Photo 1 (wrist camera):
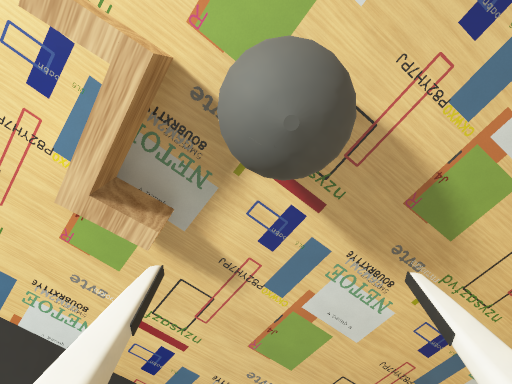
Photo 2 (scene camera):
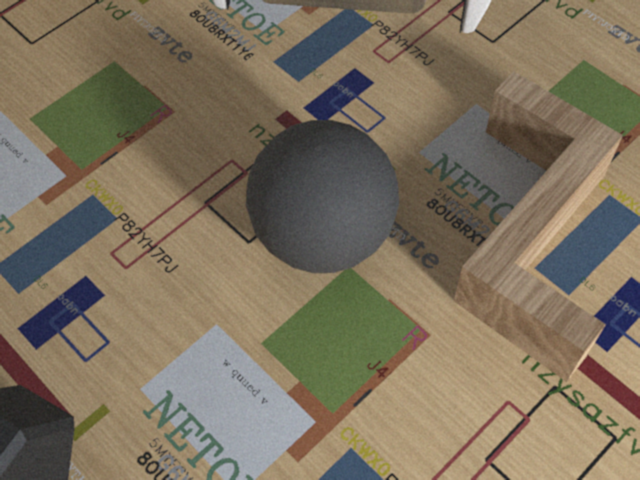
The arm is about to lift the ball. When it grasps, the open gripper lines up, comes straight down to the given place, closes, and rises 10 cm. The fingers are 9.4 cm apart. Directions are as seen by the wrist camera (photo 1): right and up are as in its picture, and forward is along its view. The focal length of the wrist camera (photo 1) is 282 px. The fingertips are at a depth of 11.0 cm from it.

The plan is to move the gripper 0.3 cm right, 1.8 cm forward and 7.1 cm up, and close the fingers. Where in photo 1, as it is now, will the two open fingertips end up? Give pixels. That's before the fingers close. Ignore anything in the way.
[184, 102] and [392, 106]

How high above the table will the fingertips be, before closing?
3.8 cm

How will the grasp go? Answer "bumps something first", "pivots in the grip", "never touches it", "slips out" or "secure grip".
secure grip

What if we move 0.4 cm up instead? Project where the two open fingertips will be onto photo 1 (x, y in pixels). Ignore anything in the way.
[163, 260] and [405, 267]

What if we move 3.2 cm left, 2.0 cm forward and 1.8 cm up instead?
[109, 218] and [312, 223]

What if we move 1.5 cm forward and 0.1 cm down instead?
[174, 263] and [387, 269]

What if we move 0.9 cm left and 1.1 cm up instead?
[139, 242] and [381, 249]
